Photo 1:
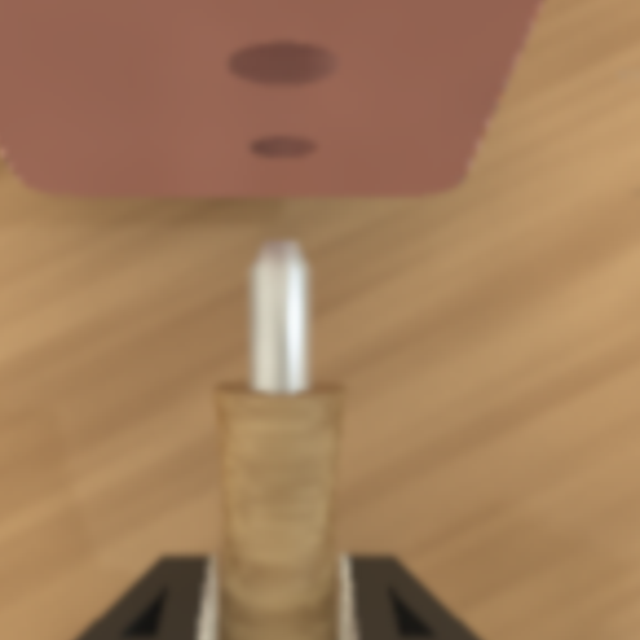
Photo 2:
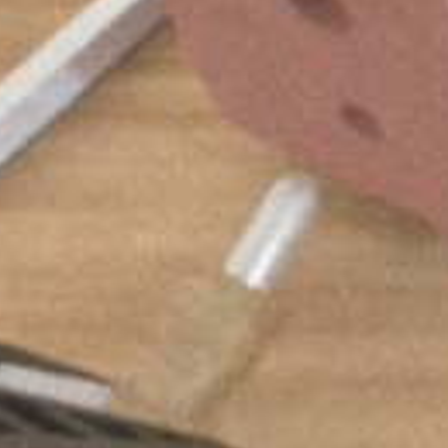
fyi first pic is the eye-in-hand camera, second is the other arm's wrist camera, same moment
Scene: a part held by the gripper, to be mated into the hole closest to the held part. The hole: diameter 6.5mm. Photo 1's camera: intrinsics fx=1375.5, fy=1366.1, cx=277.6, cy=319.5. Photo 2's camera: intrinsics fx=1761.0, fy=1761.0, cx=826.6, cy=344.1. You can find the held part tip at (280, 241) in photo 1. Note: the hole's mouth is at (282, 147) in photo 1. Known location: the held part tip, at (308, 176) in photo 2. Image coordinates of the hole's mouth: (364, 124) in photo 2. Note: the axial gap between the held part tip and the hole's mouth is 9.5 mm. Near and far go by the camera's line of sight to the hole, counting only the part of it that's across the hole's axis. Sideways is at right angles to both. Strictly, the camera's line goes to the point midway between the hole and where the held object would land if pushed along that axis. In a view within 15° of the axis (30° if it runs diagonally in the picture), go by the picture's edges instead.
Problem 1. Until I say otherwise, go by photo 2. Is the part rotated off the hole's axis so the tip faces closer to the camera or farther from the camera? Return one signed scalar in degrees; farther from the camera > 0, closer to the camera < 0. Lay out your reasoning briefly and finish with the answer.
If it were straight, the part would be seen about 70° from end-on
It's seen about 84° from end-on
Its tail end leans 84 - 70 = 14° farther from the camera, so its tip points closer to the camera
Final answer: -14
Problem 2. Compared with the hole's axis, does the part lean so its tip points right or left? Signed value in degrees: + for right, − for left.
-9
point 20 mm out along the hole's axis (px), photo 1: (282, 357)
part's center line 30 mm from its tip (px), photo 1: (278, 561)
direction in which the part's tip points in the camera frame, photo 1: [0.01, -1.00, -0.09]
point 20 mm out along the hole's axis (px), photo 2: (253, 255)
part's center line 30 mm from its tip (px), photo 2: (166, 417)
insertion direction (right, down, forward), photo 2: [0.48, -0.76, 0.43]
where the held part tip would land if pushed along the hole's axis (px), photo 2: (359, 115)
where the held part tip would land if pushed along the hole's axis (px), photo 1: (280, 142)
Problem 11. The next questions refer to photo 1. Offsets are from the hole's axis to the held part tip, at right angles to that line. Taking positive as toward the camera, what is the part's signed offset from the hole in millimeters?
+1.4 mm
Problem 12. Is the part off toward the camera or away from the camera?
toward the camera
